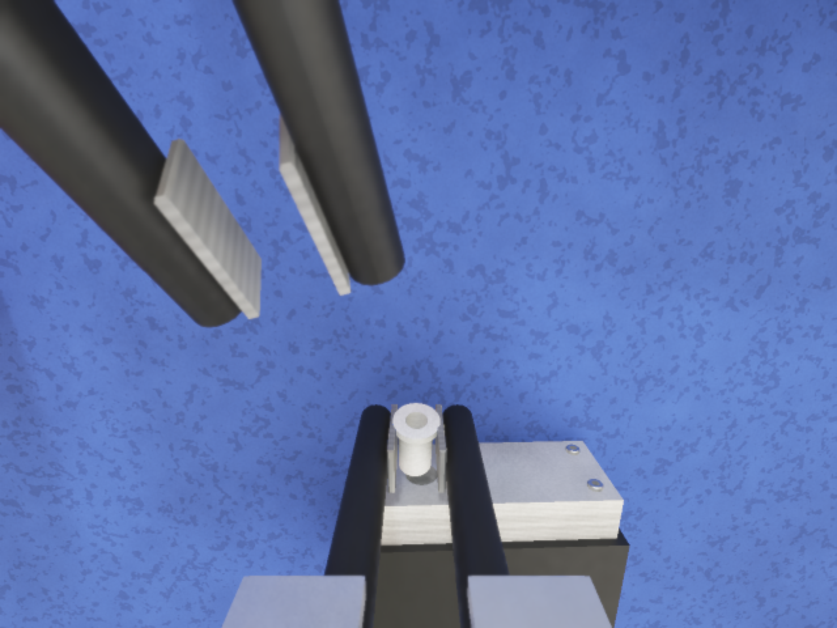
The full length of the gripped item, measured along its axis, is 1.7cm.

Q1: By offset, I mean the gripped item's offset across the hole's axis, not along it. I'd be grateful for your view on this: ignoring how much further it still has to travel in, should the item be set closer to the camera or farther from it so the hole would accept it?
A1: farther
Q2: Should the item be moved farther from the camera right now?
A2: Yes
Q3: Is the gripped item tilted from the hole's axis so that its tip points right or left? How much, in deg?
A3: left, 2 degrees
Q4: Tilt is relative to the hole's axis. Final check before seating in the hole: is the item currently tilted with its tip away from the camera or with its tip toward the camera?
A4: It is tilted with its tip 16° away from the camera.
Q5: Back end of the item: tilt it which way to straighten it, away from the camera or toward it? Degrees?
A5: Away from the camera, 16°
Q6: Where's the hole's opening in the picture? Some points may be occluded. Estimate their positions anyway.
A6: [421, 474]
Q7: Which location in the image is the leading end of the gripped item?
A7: [414, 462]
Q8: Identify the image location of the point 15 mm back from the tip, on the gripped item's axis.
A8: [416, 425]
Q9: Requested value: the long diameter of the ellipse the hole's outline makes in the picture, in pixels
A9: 32 px
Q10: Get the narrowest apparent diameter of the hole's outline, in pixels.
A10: 21 px
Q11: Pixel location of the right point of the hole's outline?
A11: [437, 474]
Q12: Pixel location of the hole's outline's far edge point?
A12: [421, 463]
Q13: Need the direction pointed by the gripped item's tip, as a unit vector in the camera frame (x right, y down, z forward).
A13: [-0.03, 0.83, 0.55]
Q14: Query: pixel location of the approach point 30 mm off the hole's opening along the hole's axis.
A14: [421, 382]
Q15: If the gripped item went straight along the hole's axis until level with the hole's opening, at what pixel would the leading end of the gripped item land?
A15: [414, 480]
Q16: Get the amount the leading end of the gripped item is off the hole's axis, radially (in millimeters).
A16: 3.6 mm
